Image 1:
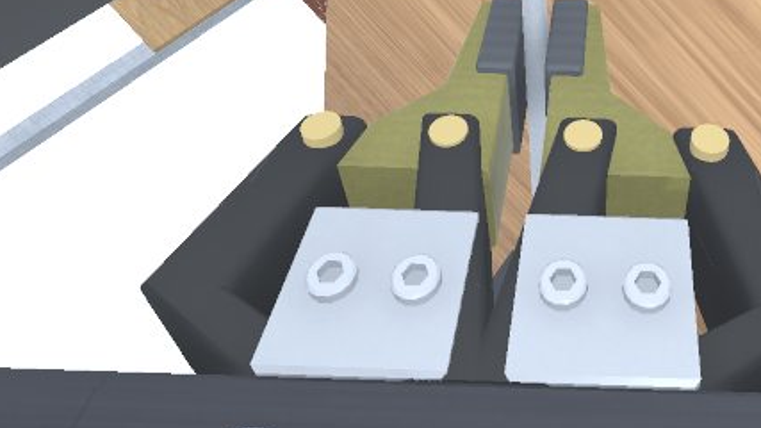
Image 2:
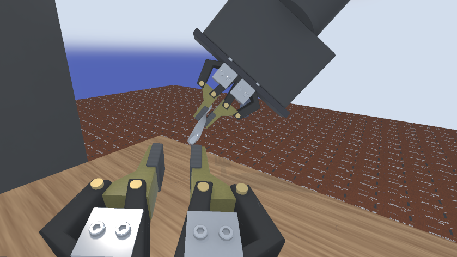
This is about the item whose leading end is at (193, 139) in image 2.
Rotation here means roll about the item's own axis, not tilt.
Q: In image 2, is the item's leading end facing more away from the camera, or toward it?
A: Toward
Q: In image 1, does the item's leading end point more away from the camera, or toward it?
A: Away
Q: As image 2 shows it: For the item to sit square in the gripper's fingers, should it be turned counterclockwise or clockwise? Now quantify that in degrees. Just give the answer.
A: Counterclockwise, 1°
